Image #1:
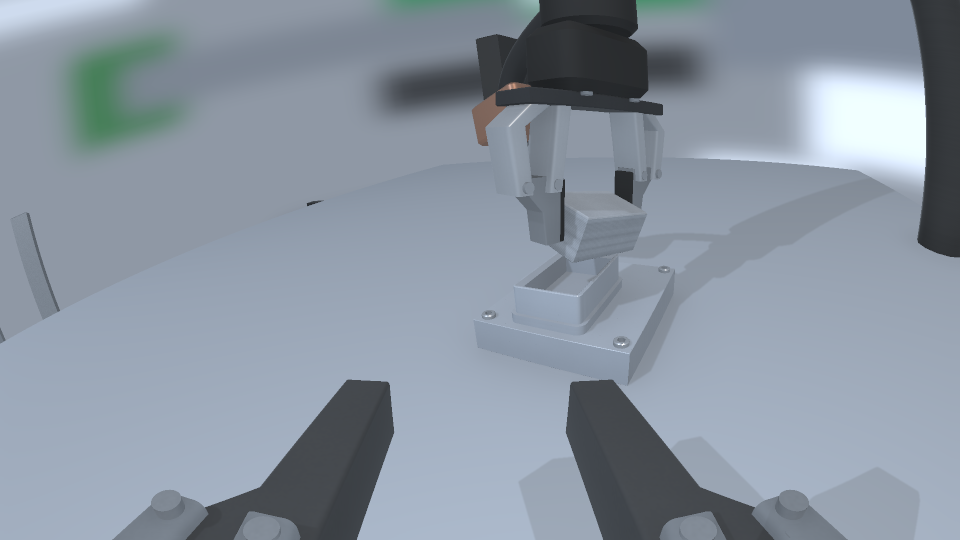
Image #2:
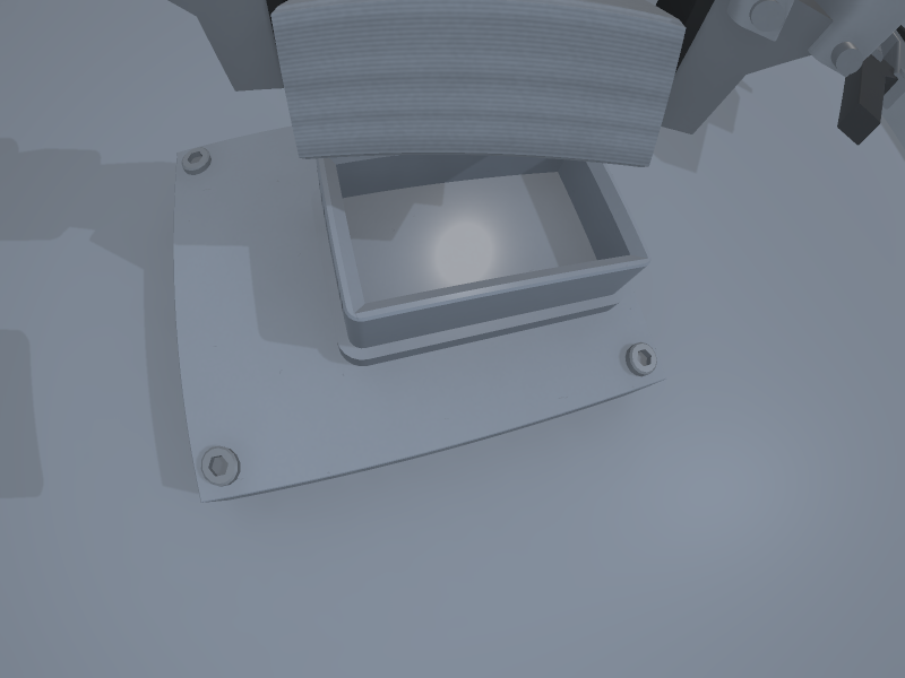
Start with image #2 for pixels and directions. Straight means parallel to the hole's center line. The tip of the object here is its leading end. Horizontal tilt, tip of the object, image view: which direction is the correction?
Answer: Left
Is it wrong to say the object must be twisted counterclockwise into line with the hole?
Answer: No
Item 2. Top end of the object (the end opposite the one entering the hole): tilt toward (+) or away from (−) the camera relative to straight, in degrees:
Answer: -16°
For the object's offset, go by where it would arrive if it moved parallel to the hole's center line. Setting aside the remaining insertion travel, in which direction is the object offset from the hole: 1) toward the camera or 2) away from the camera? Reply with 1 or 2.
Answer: 2
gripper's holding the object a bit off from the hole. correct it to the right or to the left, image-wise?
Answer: to the right
